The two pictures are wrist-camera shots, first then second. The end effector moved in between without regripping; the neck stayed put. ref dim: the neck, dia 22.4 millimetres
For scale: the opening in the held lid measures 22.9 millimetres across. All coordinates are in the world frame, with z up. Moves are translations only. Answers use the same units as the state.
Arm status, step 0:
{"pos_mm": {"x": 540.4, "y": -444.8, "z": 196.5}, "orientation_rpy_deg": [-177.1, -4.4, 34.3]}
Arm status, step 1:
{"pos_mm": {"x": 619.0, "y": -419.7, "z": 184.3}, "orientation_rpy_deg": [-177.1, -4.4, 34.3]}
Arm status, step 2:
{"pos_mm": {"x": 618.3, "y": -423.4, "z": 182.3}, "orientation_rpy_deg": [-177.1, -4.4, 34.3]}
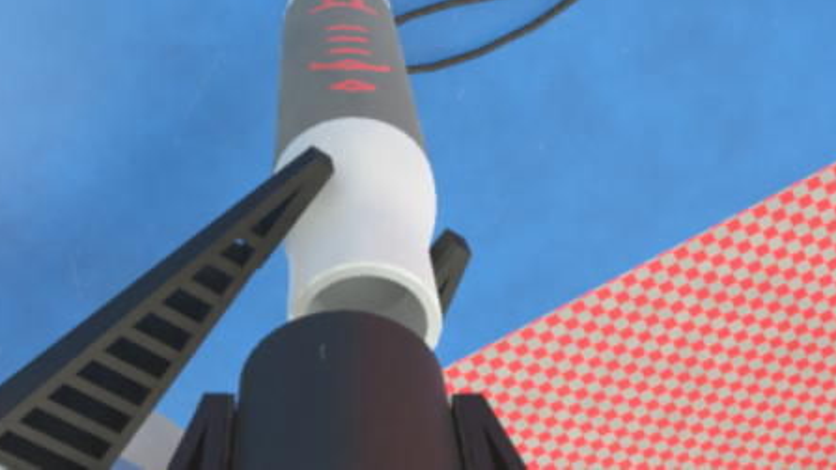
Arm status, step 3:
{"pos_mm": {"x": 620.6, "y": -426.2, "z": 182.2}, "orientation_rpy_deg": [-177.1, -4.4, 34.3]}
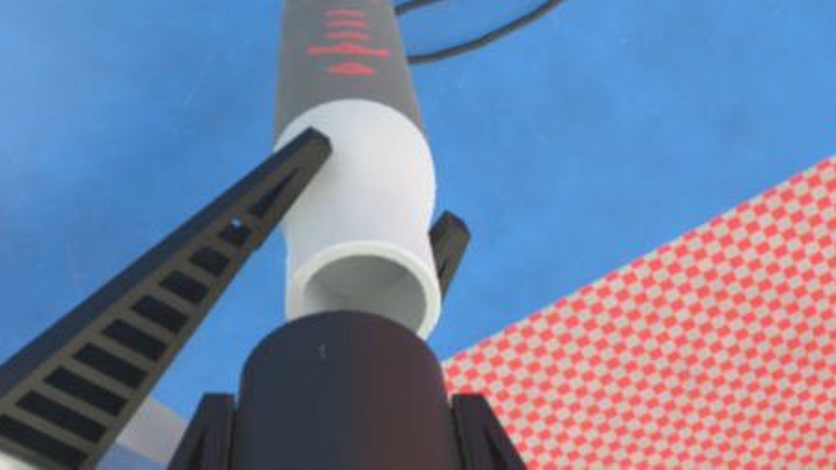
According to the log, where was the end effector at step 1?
{"x": 619.0, "y": -419.7, "z": 184.3}

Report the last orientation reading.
[-177.1, -4.4, 34.3]
